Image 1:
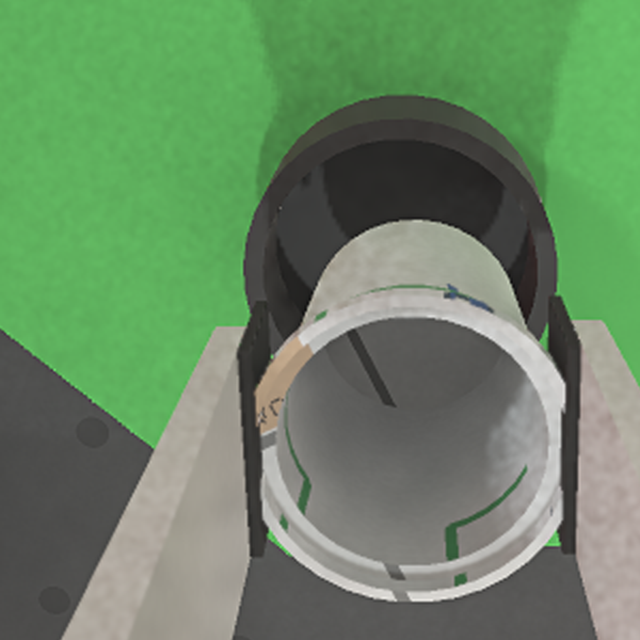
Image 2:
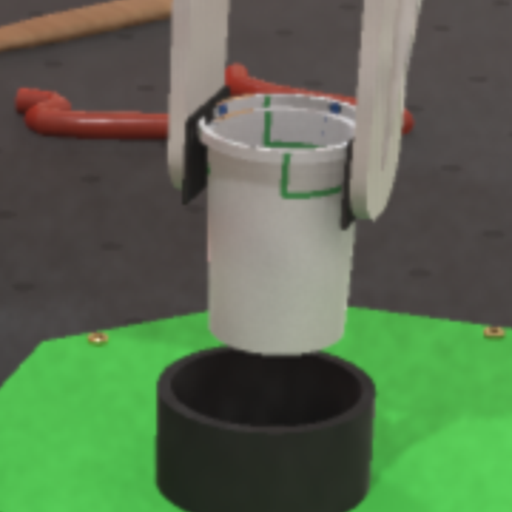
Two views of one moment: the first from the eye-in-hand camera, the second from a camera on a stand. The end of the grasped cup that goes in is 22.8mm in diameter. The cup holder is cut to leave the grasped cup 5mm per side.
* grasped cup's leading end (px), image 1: [414, 319]
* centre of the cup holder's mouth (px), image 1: [399, 275]
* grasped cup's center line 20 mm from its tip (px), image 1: [412, 386]
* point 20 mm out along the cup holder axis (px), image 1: [396, 331]
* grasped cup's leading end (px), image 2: [276, 327]
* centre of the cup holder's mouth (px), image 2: [266, 386]
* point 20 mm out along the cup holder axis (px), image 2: [271, 276]
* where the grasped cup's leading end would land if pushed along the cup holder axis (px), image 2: [273, 391]
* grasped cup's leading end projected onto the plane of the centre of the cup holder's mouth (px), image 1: [414, 288]
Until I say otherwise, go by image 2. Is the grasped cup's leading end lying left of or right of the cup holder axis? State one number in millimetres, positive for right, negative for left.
1.2
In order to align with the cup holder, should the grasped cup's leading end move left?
yes
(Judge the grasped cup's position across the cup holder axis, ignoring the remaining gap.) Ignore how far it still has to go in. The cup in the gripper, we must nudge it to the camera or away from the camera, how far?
Away from the camera, 2.0 mm.
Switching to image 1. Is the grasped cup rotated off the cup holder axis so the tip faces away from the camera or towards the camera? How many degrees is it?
0°
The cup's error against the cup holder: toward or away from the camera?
Away
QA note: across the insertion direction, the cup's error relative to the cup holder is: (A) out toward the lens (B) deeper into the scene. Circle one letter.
B
